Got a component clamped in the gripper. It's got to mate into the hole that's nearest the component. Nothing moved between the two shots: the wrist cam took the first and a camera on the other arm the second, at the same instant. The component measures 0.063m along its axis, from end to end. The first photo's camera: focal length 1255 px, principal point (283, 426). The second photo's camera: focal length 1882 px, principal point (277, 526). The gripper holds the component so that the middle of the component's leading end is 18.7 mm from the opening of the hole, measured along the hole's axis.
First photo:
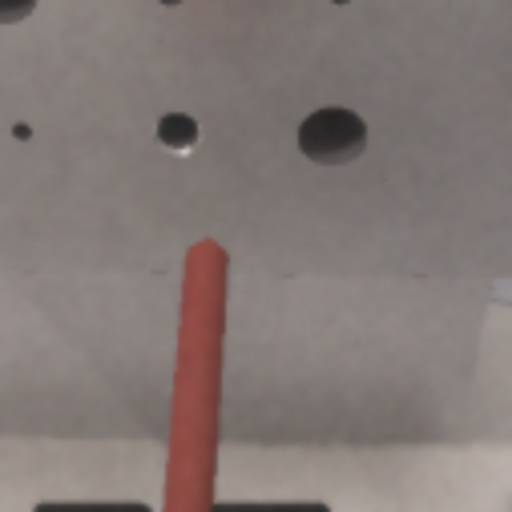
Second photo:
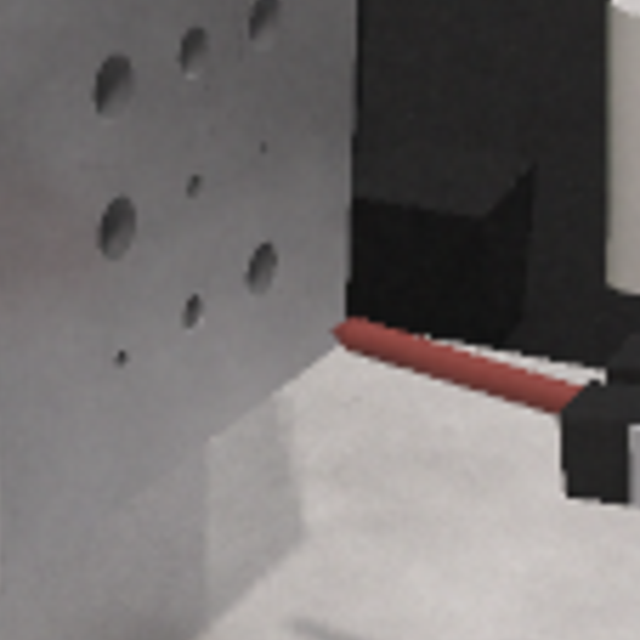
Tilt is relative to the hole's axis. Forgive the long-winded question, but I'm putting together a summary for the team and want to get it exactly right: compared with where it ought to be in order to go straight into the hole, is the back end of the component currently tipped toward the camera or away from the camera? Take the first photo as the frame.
Away
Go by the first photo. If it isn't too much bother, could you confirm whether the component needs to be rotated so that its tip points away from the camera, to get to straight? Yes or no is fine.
Yes
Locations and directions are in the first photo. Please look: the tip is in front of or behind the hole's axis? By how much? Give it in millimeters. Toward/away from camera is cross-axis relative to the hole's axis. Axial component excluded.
in front, 0.9 mm
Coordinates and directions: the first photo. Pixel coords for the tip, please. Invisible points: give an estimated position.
(208, 240)
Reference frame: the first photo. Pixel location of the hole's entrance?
(177, 134)
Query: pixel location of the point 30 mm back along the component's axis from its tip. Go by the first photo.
(191, 474)
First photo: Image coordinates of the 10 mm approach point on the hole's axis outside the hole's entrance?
(172, 189)
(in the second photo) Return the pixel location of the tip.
(333, 329)
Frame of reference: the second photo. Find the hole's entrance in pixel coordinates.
(195, 312)
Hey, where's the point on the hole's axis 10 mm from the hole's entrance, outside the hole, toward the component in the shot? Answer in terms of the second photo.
(259, 329)
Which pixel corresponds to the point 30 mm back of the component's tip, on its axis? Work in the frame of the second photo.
(543, 393)
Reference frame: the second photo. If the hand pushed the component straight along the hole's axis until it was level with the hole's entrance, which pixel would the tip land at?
(212, 299)
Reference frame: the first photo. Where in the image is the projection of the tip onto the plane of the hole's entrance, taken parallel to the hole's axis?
(215, 131)
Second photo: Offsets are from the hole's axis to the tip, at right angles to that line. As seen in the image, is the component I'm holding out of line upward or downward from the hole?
upward
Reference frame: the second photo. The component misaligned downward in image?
No
